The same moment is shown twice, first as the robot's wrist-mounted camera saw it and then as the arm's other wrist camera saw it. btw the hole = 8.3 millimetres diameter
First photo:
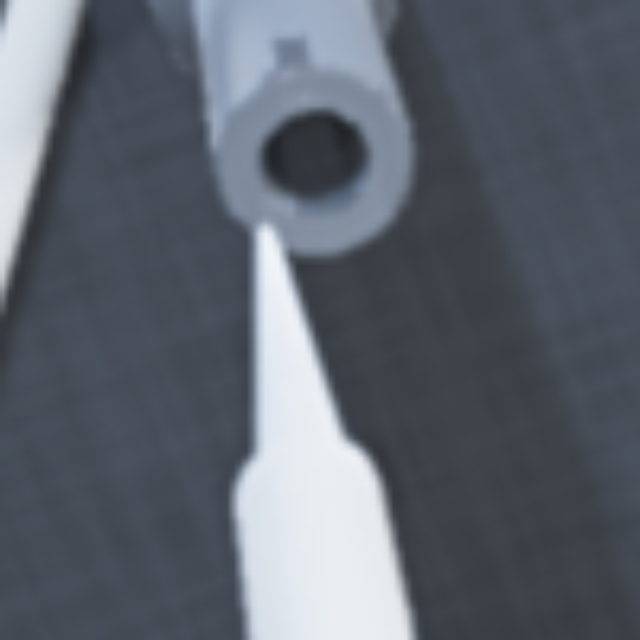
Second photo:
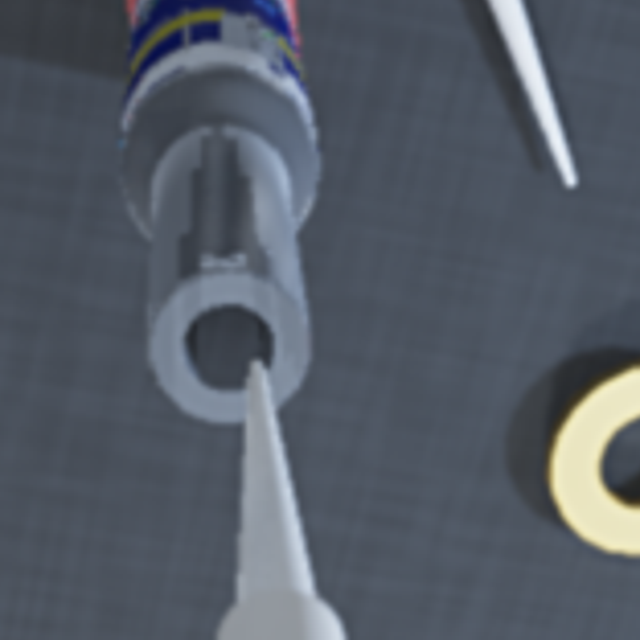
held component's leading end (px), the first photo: (265, 235)
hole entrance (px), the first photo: (315, 163)
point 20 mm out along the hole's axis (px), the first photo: (333, 248)
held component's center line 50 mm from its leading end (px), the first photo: (310, 516)
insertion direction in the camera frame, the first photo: [0.00, -0.27, 0.96]
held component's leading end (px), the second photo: (256, 367)
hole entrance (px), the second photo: (228, 348)
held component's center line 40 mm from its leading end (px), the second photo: (274, 587)
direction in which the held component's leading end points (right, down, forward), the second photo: [-0.01, -0.50, 0.87]
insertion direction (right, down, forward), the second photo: [-0.01, -0.50, 0.87]
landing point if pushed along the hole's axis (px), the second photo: (251, 305)
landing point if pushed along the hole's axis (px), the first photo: (255, 172)
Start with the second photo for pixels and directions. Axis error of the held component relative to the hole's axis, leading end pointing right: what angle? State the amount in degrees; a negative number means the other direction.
0.0
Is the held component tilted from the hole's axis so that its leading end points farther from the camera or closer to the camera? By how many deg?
0.0°
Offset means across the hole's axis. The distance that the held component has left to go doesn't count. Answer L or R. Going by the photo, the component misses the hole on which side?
R
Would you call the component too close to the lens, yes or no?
Yes
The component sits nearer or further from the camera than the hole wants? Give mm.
Nearer, 3.8 mm.
